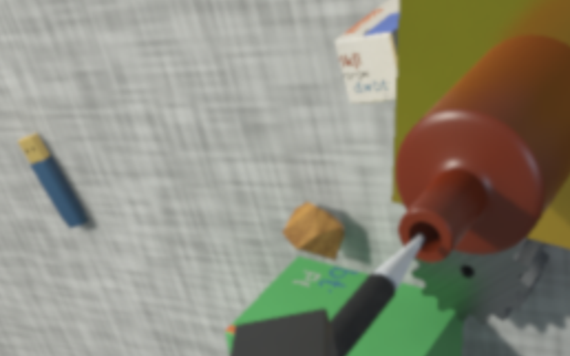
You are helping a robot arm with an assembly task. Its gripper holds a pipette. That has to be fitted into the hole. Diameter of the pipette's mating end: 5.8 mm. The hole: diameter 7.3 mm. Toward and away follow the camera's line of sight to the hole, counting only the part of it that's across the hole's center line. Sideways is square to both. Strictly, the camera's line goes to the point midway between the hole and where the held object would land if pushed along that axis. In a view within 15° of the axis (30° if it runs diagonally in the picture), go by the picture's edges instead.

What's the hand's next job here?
It's lined up and straight, so slide it straight in.
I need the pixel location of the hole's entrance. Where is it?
(424, 237)
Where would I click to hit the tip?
(420, 238)
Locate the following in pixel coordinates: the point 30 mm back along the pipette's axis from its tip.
(350, 323)
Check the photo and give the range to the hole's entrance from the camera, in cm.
17.9 cm
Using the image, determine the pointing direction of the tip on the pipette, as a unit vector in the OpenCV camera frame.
[0.50, -0.62, 0.61]
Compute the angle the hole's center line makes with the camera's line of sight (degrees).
39°
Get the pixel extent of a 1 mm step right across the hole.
5.0
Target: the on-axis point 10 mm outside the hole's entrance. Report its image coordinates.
(403, 263)
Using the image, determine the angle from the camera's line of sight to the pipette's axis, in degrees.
40°
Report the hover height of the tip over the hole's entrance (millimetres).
1.6 mm
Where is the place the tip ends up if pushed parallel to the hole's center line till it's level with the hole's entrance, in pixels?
(424, 234)
